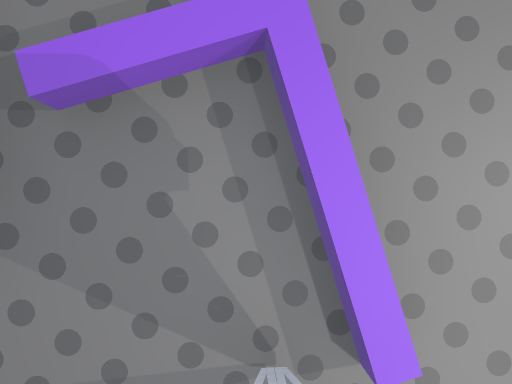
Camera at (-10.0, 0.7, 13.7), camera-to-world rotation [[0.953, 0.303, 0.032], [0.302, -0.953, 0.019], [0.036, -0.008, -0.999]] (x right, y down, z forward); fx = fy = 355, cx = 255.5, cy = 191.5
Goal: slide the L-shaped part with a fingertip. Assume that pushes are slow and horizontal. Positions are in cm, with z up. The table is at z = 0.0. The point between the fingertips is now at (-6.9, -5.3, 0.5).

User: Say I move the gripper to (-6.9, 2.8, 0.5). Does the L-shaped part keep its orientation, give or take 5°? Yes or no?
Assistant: No

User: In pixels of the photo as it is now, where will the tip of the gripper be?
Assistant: (337, 165)

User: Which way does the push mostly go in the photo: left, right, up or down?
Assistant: up
